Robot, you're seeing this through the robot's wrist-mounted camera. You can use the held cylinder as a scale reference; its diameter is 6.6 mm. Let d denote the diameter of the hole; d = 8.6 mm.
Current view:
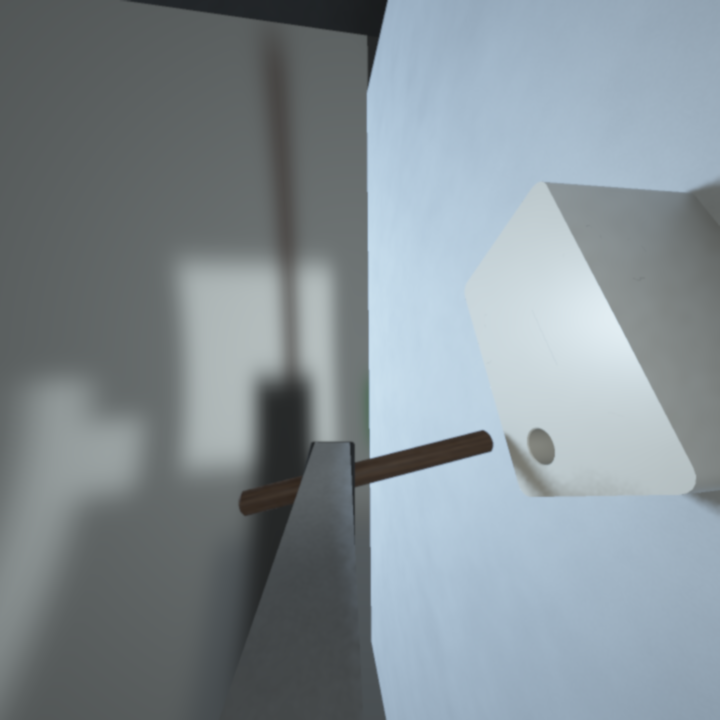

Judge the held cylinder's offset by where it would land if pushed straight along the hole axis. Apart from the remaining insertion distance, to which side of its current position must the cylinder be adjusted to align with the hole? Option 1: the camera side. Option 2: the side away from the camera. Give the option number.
1
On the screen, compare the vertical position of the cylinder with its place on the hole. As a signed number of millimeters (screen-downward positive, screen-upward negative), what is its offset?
-3 mm
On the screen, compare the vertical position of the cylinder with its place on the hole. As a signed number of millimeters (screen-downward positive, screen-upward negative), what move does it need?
+3 mm
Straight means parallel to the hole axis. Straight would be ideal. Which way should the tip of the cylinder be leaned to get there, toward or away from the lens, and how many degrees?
Away from the lens, 7°
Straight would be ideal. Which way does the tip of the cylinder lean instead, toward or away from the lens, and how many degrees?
Toward the lens, 7°
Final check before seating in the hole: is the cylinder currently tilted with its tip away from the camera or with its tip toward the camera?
It is tilted with its tip 7° toward the camera.
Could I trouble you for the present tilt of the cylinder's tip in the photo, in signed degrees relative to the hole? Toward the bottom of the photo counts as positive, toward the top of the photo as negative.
-9°
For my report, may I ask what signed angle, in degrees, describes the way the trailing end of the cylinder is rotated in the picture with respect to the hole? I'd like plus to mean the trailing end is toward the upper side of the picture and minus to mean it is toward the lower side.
-9°
